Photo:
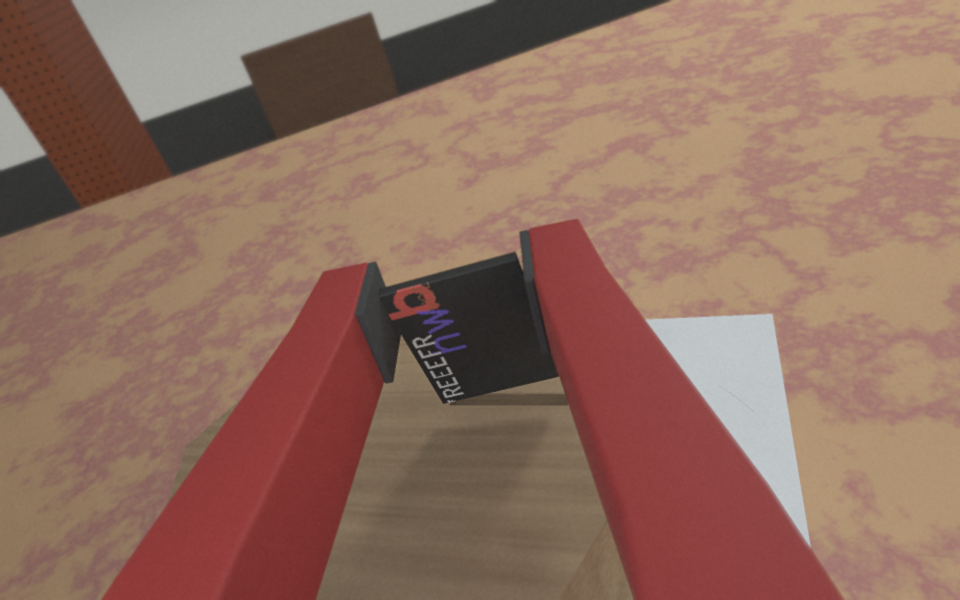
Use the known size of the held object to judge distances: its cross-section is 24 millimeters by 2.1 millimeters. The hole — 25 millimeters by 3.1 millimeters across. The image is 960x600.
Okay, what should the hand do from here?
Swing the held object's tail end 5° right and 9° to the far side, pivoting on its leading end. Twist it 14° clockwise, as seen from its tail end. Move the held object 0.6 mm right and 1.2 mm to the far side. Then slide it straight in.
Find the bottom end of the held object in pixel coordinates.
(500, 386)
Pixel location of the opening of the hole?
(507, 398)
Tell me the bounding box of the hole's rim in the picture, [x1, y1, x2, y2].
[448, 393, 569, 404]
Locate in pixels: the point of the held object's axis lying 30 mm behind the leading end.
(449, 282)
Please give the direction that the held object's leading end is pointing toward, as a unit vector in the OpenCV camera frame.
[0.30, 0.67, 0.68]
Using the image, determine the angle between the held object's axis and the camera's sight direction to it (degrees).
40°
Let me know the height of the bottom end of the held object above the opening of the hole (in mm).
4.8 mm
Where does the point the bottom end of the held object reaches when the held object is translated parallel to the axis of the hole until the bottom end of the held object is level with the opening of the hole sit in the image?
(506, 403)
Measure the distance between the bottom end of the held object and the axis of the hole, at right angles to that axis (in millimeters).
1.3 mm
